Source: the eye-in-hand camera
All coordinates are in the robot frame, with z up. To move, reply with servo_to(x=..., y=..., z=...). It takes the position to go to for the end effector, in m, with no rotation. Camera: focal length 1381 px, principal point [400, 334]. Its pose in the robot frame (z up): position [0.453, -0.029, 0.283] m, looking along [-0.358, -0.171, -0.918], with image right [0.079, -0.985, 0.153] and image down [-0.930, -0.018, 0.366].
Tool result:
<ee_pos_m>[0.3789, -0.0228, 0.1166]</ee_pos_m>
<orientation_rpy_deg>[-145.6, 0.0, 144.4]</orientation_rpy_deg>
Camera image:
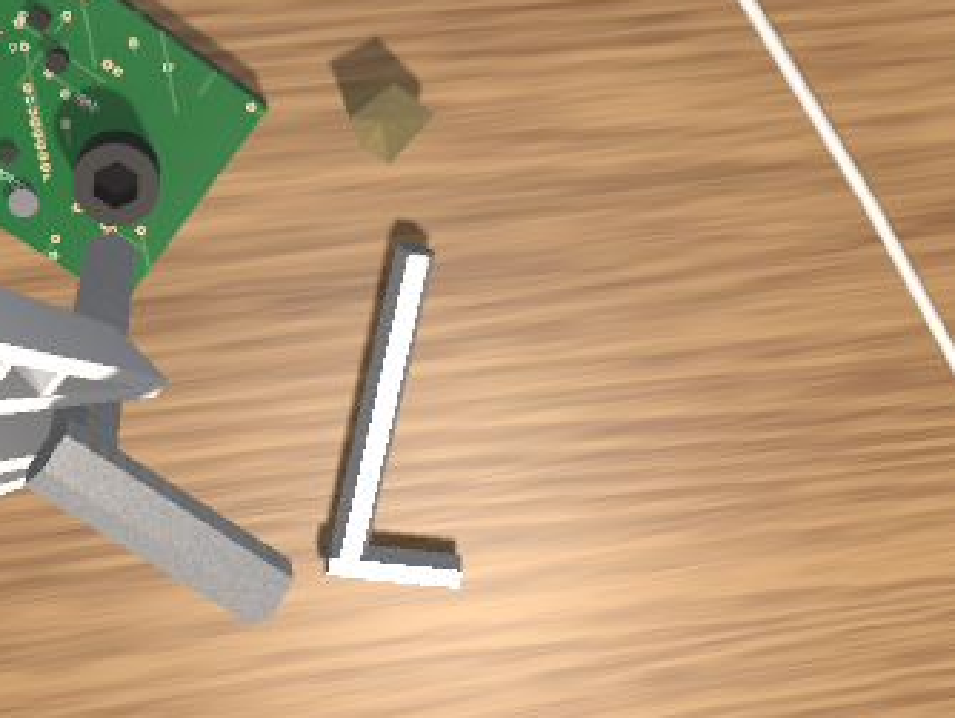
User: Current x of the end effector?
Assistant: 0.3789
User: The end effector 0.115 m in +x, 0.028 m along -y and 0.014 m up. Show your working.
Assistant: Now at [0.3789, -0.0228, 0.1166]
Move by [0.1150, -0.0280, 0.0140]
x: 0.3789 + 0.1150 = 0.4939
y: -0.0228 - 0.0280 = -0.0508
z: 0.1166 + 0.0140 = 0.1306
Answer: servo_to(x=0.4939, y=-0.0508, z=0.1306)
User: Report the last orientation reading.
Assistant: [-145.6, 0.0, 144.4]
